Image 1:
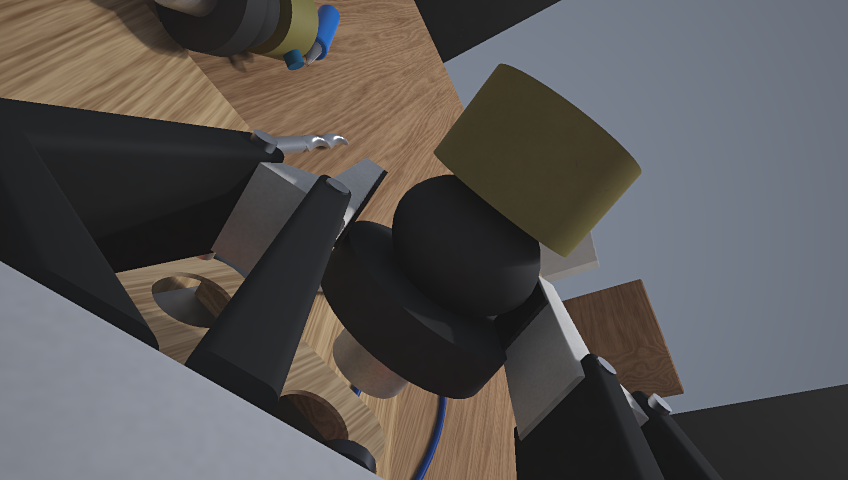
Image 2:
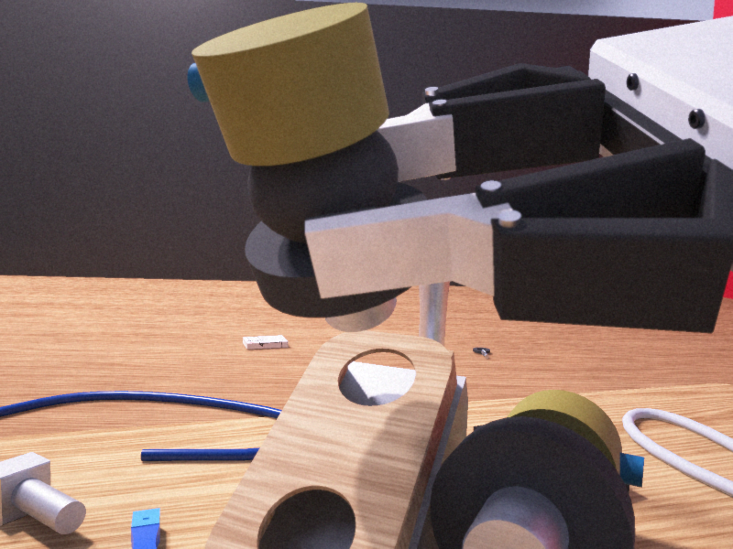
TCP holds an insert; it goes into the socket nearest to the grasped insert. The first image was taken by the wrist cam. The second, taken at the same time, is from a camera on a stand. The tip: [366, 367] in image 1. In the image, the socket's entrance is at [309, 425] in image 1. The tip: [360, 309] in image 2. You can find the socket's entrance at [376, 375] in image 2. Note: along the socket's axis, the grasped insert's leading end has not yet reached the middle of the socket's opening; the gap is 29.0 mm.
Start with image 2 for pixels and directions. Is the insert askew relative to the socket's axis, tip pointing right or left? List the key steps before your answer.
Tip at [360, 309]
50 mm back along its center line: [322, 175]
If it were straight, that would be at [330, 176]
The difference has a component of 7.6 px left
At about 3.44 px/mm, that's 7.6 / 3.44 = 2.2 mm
Its tail end leans asin(2.2 / 50) = 3° that way, so its tip points right
=> right

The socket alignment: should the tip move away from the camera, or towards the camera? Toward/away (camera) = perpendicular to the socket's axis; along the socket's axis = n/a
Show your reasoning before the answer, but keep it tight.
Image 2: tip at [360, 309], socket at [376, 375]
Image 1: tip at [366, 367], socket at [309, 425]
Let g be the gap along the axis, d the offset away from image 2's camera, and s the offset to the right in image 2
s ≈ 0.0 mm
In image 2 it looks 22.8 mm out along the axis: 0.71 g + 0.7 d = 22.8
In image 1 it looks 2.9 mm across the axis (right is positive): 0.96 d + 0.27 s = 2.9
Solving: g = 29.1 mm, d = 3.0 mm
=> towards

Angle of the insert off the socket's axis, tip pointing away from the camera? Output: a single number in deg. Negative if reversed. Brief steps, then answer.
If it were straight, the insert would be seen about 52° from end-on
It's seen about 55° from end-on
Its tail end leans 55 - 52 = 3° away from the camera, so its tip points towards the camera
=> -3
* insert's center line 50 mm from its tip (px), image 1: [468, 241]
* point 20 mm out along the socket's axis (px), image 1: [342, 382]
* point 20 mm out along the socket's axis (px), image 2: [366, 334]
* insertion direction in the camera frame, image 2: [0.17, 0.81, 0.56]
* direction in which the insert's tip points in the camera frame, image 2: [0.22, 0.82, 0.53]
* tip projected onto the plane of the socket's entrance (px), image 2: [375, 369]
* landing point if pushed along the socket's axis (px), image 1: [318, 429]
